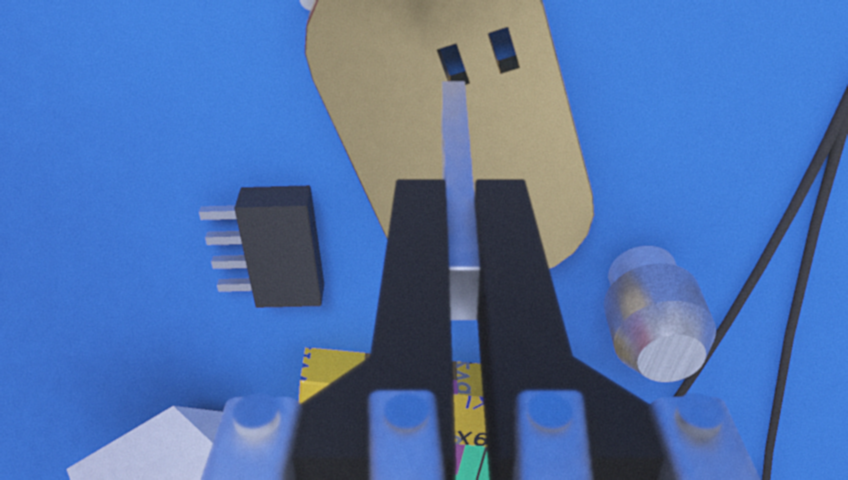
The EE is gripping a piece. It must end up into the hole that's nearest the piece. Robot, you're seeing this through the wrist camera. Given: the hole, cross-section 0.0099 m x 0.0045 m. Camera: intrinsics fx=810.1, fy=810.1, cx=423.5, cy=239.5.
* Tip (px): [452, 104]
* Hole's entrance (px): [453, 66]
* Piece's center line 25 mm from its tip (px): [456, 179]
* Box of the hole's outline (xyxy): [436, 42, 470, 89]
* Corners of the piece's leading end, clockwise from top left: [441, 80], [464, 80], [463, 126], [440, 126]
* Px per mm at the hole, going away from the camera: 4.3
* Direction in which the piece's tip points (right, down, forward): [0.00, -0.62, 0.78]
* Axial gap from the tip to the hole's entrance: 22.8 mm
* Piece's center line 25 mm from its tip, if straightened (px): [457, 177]
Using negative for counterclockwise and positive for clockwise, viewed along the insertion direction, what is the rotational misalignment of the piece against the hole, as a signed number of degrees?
+19°
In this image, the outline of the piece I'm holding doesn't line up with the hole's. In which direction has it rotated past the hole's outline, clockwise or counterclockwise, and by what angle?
Clockwise, 19°.
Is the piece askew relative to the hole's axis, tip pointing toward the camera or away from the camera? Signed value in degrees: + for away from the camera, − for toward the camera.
-1
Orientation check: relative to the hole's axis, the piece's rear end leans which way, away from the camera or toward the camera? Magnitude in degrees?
1° away
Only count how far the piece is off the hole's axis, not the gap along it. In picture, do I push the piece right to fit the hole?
Yes
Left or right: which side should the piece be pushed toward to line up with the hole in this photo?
right
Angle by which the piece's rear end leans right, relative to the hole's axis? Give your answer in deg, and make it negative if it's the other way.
0
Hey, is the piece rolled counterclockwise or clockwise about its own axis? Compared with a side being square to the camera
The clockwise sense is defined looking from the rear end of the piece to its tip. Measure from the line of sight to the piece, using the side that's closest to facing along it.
Clockwise
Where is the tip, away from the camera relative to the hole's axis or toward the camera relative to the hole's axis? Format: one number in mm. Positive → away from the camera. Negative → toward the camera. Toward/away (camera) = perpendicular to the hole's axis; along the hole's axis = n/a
-3.4
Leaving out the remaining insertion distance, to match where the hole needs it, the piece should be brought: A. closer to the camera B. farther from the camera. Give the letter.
B
